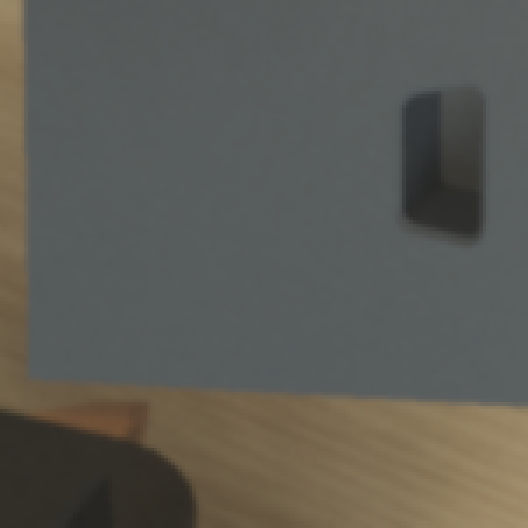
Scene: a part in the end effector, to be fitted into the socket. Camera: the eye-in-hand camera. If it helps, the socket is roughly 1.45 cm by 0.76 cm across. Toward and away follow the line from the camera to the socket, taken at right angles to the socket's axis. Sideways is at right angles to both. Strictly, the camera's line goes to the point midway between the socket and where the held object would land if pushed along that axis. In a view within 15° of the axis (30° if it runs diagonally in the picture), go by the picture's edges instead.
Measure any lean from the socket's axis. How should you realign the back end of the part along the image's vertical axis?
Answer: Tilt it up
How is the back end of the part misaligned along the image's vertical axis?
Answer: Tilted down
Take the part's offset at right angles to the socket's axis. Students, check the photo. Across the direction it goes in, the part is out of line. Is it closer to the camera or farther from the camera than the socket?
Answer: Farther
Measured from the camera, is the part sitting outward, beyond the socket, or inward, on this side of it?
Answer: Outward
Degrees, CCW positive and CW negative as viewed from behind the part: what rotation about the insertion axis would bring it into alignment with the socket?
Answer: 15°
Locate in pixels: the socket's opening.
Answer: (439, 163)
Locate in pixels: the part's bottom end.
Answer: (120, 438)
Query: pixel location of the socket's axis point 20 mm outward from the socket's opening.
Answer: (337, 261)
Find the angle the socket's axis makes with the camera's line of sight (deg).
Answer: 31 deg
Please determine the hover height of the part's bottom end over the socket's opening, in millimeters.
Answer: 44 mm
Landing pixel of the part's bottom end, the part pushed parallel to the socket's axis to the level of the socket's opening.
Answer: (418, 162)
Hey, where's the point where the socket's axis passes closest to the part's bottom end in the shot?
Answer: (151, 439)
